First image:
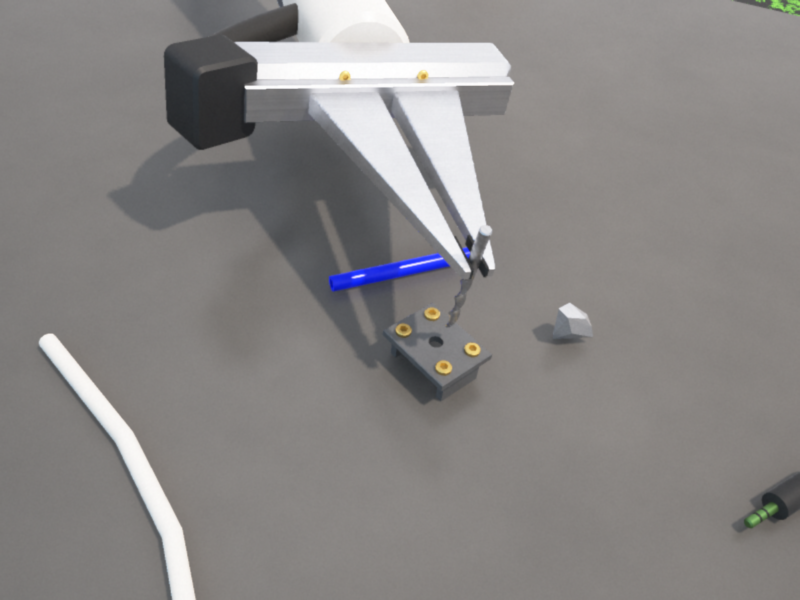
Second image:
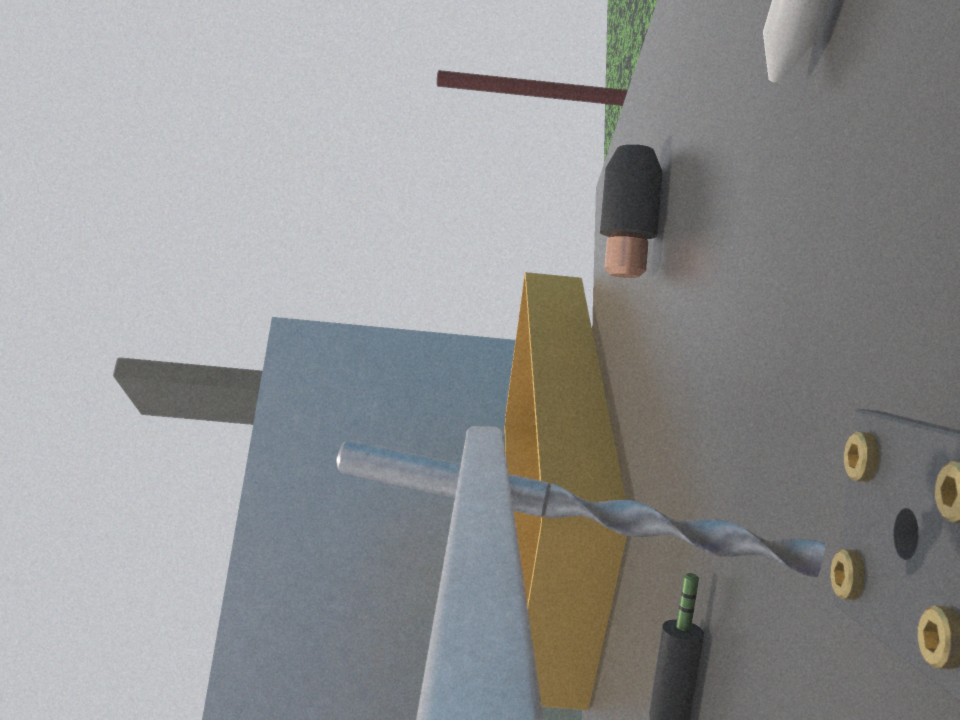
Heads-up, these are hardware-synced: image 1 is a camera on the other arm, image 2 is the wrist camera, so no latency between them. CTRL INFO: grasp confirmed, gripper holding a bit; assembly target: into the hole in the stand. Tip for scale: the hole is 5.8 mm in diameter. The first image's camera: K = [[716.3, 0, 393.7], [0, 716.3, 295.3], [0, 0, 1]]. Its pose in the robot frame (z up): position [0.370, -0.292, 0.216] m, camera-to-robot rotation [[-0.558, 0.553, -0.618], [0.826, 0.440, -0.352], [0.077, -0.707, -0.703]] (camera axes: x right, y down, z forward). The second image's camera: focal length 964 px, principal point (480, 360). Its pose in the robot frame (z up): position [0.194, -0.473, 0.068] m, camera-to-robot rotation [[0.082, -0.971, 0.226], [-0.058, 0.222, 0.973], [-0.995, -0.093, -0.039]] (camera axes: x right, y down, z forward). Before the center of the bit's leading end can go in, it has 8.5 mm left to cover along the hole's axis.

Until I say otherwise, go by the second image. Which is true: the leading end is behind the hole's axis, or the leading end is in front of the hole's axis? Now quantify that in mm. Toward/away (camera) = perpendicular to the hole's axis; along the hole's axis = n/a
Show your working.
The second image: leading end at (820, 560), hole at (905, 533)
The first image: leading end at (450, 324), hole at (435, 341)
Let g be the gap along the axis, d the offset away from the second image's camera, and s the offset downward in the second image
s ≈ 3.7 mm
In the second image it looks 8.7 mm out along the axis: 0.89 g + 0.45 d - 0.01 s = 8.7
In the first image it looks 4.0 mm across the axis (right is positive): 0.88 d + 0.47 s = 4.0
Solving: g = 8.5 mm, d = 2.6 mm
=> Behind, 2.6 mm
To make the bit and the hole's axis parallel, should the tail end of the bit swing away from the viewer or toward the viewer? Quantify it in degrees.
Toward, 10 deg
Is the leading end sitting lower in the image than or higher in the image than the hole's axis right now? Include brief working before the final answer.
Leading end at (820, 560), hole at (905, 533)
Gap along the axis ≈ 8.5 mm
Pushed straight in, it lands at (894, 566)
Its miss has a component of 33.4 px toward the bottom of the picture
Scale that way ≈ 9.02 px/mm
Offset = 33.4 / 9.02 = 3.7 mm
=> Lower
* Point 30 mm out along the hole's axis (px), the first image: (446, 285)
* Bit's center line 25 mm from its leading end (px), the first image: (464, 287)
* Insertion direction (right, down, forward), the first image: [-0.08, 0.71, 0.70]
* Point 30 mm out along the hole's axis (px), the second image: (639, 510)
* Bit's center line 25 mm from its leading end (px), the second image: (602, 512)
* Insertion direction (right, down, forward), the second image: [0.99, 0.09, 0.04]
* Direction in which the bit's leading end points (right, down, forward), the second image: [0.97, 0.19, -0.15]
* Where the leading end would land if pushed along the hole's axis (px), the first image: (447, 339)
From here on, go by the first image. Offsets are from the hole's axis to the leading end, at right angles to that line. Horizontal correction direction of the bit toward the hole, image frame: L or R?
L
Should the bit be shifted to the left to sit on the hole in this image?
Yes
